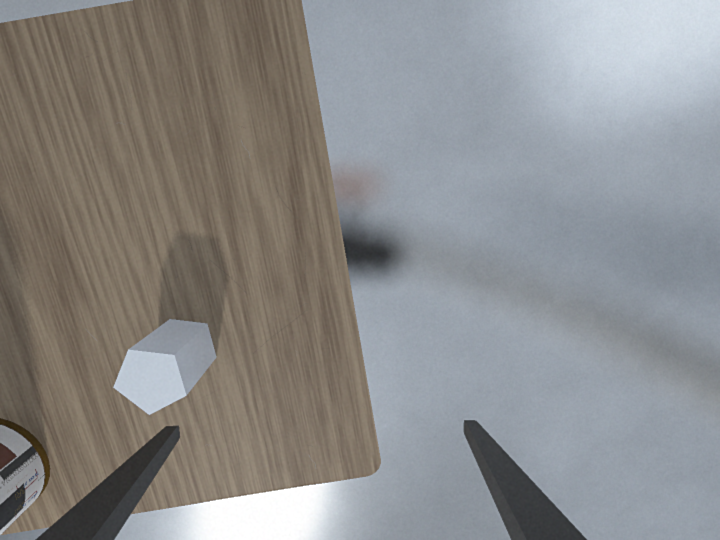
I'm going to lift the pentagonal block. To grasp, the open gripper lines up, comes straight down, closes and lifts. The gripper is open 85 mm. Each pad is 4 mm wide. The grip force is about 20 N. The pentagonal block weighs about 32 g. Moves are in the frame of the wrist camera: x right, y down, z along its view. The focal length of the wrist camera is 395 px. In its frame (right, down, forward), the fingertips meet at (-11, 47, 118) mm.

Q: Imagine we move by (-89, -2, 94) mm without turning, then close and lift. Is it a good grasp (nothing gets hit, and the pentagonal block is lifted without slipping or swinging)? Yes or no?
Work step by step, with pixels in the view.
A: Open fingertips: (92, 354) and (252, 352)
Their height above the table: 22 mm
Way in: clear.
The fingers overlap it by 23 mm from their tips.
Width at the pads: 29 mm
Once gripped, the pads press on it about 20° from head-on.
Weight: about 32 g
Center of mass: (170, 361), 4 mm horizontally from the middle of where it's gripped
The pads can hold that.
Answer: Yes
